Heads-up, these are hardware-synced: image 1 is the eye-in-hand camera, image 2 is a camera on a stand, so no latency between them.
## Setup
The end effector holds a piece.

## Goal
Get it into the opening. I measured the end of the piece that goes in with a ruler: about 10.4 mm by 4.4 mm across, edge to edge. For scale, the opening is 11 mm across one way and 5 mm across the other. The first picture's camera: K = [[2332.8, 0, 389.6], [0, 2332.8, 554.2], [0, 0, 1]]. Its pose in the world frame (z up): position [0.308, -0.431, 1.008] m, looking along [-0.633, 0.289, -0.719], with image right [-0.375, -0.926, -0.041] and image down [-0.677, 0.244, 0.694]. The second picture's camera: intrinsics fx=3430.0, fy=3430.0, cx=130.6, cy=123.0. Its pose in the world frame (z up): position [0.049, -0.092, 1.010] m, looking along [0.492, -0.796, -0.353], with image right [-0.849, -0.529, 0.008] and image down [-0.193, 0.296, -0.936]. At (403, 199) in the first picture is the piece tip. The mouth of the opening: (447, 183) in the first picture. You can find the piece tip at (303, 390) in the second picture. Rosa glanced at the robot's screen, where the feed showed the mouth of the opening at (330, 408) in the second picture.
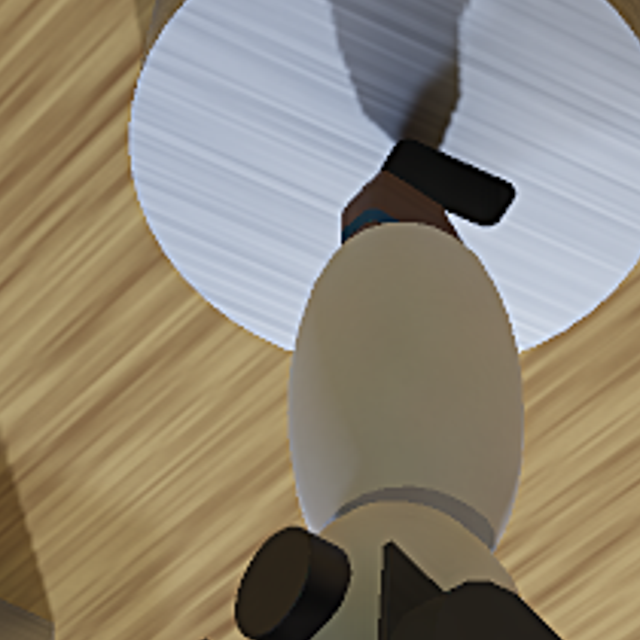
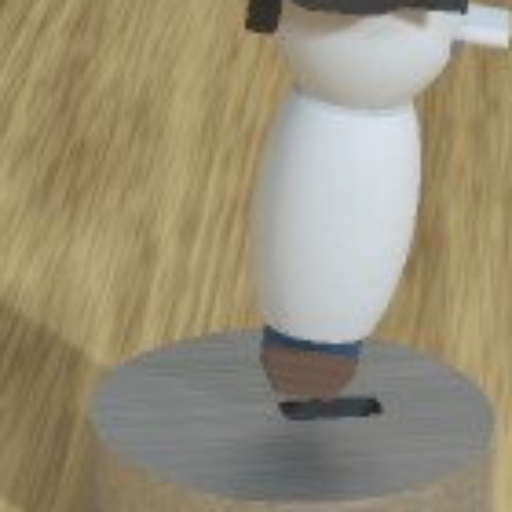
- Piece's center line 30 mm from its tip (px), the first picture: (406, 485)
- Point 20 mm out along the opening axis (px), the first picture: (441, 338)
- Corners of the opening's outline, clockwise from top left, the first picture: (401, 133), (522, 187), (493, 232), (373, 179)
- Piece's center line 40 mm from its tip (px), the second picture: (359, 50)
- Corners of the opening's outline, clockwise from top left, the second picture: (276, 401), (375, 395), (386, 414), (285, 421)
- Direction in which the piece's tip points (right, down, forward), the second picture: [-0.12, 0.90, 0.42]
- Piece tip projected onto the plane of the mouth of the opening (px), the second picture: (303, 414)
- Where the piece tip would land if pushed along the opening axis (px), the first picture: (405, 178)

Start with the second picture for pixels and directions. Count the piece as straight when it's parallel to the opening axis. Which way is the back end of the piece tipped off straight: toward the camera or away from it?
The back end is tipped toward the camera.

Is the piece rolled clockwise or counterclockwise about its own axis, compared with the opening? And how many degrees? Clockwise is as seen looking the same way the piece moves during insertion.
Clockwise, 15 degrees

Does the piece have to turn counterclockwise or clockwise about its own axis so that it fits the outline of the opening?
Counterclockwise

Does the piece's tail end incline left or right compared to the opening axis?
Right

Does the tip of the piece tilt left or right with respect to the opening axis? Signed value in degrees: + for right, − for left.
-7

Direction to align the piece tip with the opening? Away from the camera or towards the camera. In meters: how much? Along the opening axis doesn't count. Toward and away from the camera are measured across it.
Away, 0.0019 m

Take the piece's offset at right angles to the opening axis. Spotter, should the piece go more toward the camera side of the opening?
No

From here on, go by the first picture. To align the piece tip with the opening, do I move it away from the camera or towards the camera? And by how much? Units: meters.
Away, 0.0003 m
